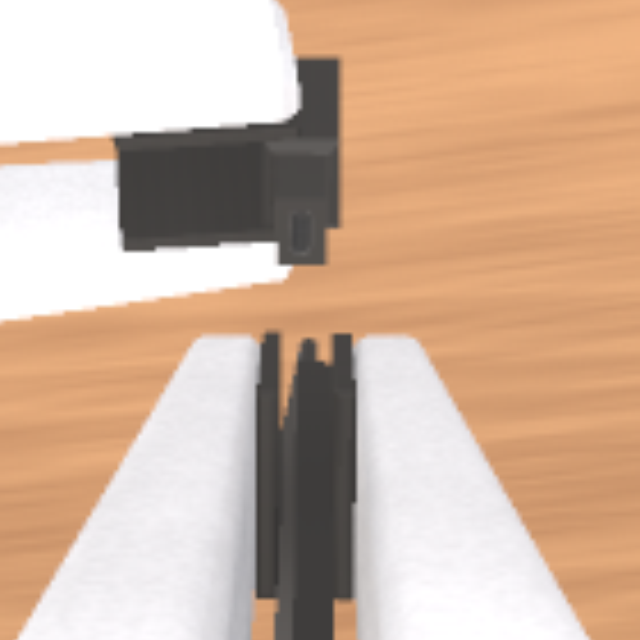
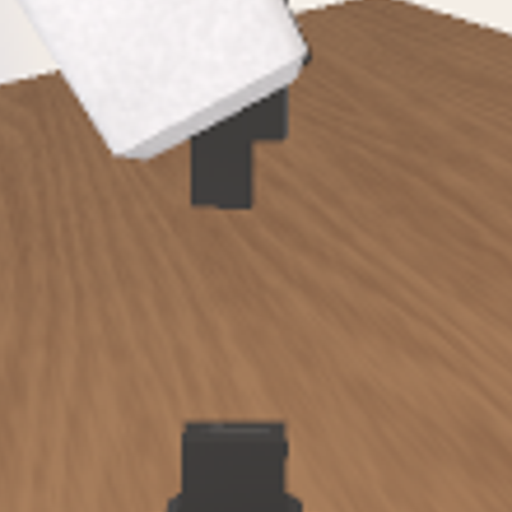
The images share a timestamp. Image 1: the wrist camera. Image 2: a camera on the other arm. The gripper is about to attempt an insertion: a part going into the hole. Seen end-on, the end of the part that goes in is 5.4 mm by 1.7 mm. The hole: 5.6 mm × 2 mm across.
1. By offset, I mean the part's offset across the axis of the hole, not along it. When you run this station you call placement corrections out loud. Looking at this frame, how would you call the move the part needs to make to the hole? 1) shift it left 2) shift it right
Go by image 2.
2

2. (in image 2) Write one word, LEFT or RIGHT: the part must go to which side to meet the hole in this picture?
RIGHT
